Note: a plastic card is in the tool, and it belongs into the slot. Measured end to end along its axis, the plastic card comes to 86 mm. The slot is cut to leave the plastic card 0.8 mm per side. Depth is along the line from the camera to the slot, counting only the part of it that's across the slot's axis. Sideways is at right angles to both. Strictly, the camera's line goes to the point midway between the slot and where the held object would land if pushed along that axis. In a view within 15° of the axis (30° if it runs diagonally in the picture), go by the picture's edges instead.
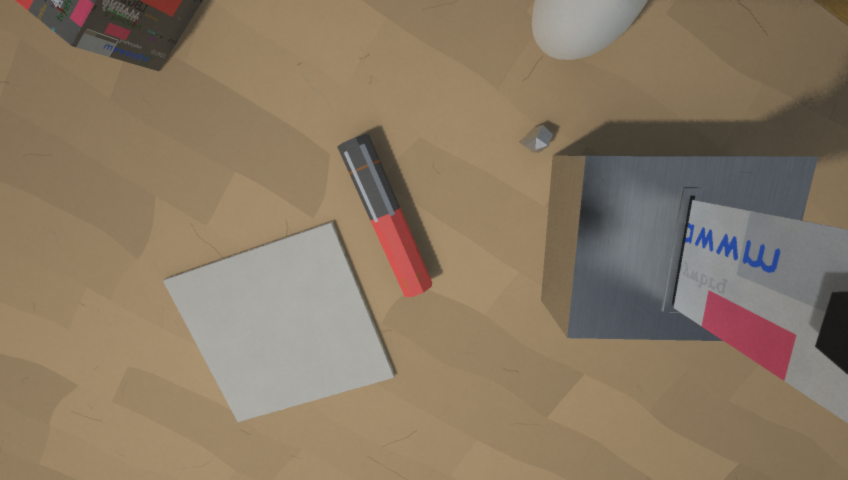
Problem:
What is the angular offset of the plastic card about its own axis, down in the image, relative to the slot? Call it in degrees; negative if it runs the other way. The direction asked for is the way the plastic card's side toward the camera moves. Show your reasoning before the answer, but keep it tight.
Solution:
Across its tip, its midline runs from [674, 305] to [692, 203]
Matched to the slot, that would run from [674, 305] to [692, 203]
So it's rolled about 0°
So: 0
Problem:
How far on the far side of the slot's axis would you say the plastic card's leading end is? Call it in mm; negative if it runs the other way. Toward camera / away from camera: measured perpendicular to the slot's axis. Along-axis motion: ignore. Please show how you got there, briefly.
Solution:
Tip at [683, 255], slot at [683, 252]
Gap along the axis ≈ 1.8 mm
Pushed straight in, it lands at [681, 254]
Its miss has a component of 0.6 px towards the camera
Scale that way ≈ 1.98 px/mm
Offset = 0.6 / 1.98 = 0.3 mm
So: -0.3
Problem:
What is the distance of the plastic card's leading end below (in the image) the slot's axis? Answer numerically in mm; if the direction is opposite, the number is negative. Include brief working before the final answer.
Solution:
Tip at [683, 255], slot at [683, 252]
Gap along the axis ≈ 1.8 mm
Pushed straight in, it lands at [681, 254]
Its miss has a component of 2.8 px down in the image
Scale that way ≈ 2.13 px/mm
Offset = 2.8 / 2.13 = 1.3 mm
So: 1.3
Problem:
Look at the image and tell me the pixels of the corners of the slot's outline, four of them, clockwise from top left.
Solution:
[690, 195], [695, 195], [676, 305], [671, 305]
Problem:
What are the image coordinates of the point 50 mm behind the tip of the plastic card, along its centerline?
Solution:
[776, 295]
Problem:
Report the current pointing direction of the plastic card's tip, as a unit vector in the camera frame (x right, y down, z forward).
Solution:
[0.04, -0.24, 0.97]
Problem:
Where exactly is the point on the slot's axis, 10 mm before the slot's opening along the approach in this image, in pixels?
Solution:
[697, 258]
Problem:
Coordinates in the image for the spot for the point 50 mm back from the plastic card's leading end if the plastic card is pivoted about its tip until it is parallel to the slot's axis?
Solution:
[777, 295]
